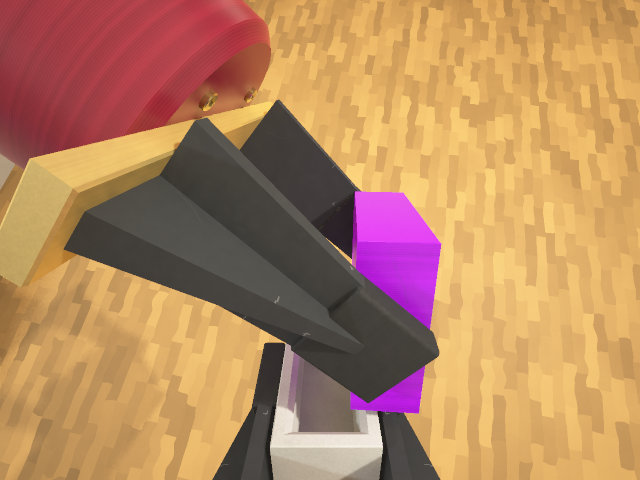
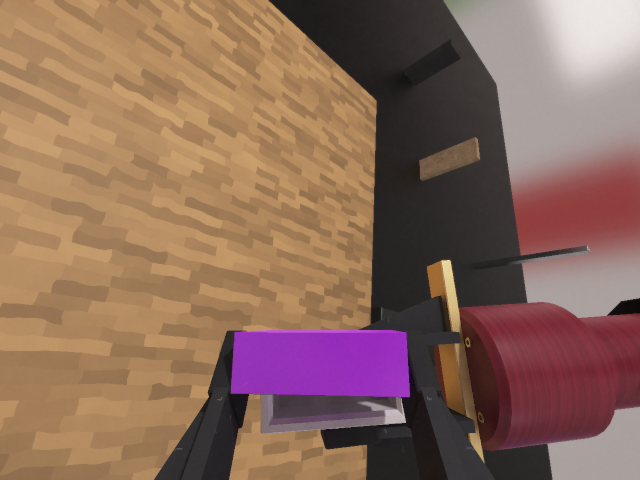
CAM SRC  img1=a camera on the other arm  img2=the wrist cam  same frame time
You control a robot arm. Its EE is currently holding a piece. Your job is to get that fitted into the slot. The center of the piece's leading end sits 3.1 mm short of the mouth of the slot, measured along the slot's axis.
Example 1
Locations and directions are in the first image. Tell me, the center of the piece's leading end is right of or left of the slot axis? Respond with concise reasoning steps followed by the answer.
Leading end at x=376, y=346, slot at x=326, y=352
Gap along the axis ≈ 3.1 mm
Pushed straight in, it lands at x=376, y=353
Its miss has a component of 49.8 px right
Scale that way ≈ 2.72 px/mm
Offset = 49.8 / 2.72 = 18.3 mm
Final answer: Right
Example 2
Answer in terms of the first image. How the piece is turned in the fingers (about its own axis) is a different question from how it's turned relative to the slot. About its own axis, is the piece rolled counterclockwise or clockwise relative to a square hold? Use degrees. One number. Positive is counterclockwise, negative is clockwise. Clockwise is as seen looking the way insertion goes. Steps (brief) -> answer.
Across its leading end, its midline runs from x=350, y=345 to x=403, y=348
Square in the fingers, that would run from x=350, y=345 to x=403, y=348
So it's rolled about 0°
Final answer: 0
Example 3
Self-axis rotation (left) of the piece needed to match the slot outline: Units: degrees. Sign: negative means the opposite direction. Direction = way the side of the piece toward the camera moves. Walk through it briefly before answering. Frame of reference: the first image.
Across its leading end, its midline runs from x=350, y=345 to x=403, y=348
Matched to the slot, that would run from x=350, y=346 to x=403, y=346
So it's rolled about 4° left
Final answer: -4
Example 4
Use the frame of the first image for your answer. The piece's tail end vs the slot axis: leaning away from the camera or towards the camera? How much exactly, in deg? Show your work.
If it were straight, the piece would be seen about 47° from end-on
It's seen about 53° from end-on
Its tail end leans 53 - 47 = 6° away from the camera, so its leading end points towards the camera
Final answer: 6° away
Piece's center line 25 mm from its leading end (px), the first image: x=381, y=285
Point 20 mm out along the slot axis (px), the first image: x=326, y=309
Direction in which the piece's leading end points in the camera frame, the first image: [-0.01, 0.94, 0.34]
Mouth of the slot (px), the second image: x=333, y=391
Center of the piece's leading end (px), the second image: x=331, y=350
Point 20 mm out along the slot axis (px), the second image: x=335, y=401
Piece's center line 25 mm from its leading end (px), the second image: x=326, y=355
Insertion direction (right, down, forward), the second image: [0.00, 0.25, 0.97]
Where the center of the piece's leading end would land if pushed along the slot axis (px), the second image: x=331, y=350
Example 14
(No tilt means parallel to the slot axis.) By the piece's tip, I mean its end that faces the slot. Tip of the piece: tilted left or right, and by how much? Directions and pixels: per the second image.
Right by 6°
